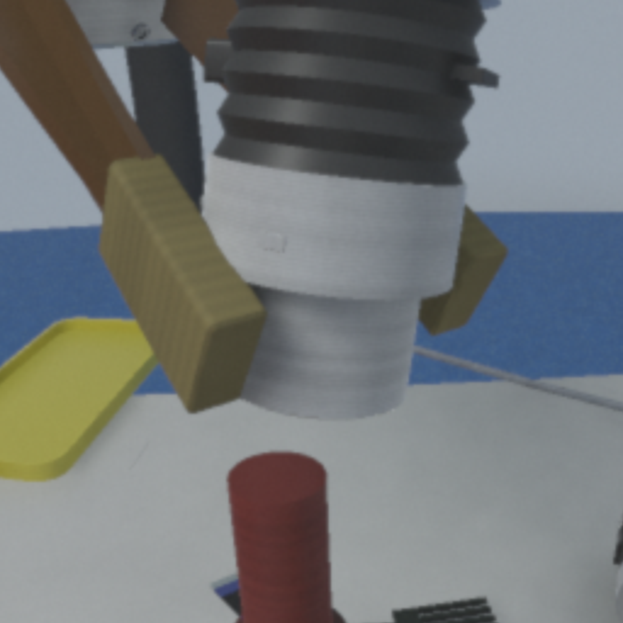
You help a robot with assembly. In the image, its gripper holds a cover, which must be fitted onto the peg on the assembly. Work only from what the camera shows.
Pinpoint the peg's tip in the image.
(276, 476)

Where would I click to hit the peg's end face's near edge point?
(277, 503)

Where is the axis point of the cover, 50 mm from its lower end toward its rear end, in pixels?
(354, 38)

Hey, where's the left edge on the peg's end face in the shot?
(226, 478)

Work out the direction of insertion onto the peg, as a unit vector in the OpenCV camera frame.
[0.00, 0.93, 0.36]

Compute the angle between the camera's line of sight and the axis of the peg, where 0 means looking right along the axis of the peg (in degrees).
58°

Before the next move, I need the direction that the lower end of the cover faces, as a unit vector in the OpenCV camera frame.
[-0.13, 0.95, 0.27]

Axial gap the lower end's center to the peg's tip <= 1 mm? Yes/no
no

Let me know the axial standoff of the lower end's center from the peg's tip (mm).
23 mm

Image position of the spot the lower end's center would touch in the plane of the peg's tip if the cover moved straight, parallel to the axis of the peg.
(317, 510)

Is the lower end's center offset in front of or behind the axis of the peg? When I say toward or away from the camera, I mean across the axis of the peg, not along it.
in front

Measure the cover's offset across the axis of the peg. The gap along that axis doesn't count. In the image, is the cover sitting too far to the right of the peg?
Yes

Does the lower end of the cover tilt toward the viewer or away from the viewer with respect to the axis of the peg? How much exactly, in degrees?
toward, 5°

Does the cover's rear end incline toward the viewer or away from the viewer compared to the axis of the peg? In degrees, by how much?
away, 5°

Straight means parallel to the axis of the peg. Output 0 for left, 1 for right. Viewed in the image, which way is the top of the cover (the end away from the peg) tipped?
1

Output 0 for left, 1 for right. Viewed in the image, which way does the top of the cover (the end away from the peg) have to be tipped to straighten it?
0

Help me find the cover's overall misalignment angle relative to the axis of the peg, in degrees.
9°
